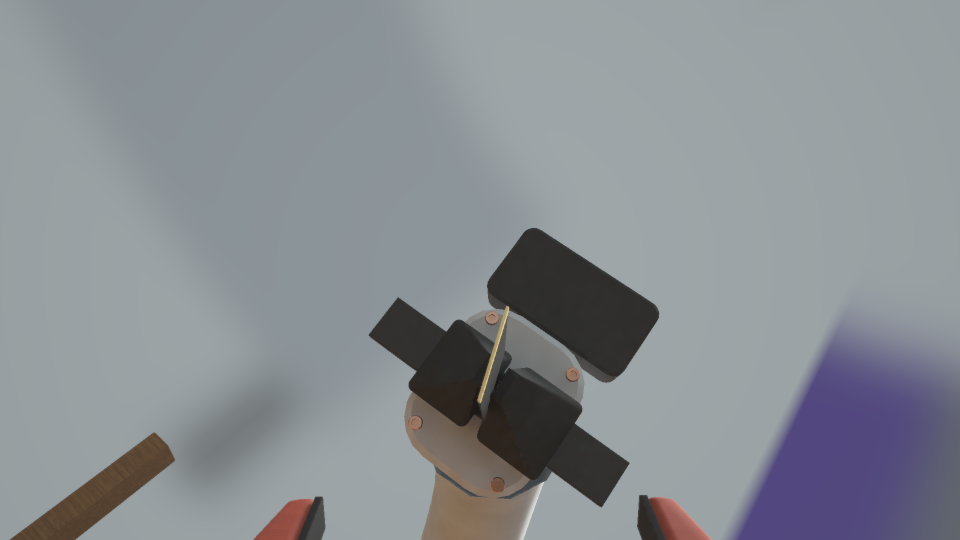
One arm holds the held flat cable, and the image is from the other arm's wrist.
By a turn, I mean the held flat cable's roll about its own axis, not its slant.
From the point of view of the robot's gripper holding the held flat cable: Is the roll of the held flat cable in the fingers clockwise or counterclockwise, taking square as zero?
clockwise

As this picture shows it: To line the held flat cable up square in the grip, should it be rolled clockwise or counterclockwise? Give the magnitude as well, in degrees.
clockwise, 18.7°

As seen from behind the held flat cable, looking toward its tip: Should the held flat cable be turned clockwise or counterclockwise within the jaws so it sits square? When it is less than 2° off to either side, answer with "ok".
counterclockwise
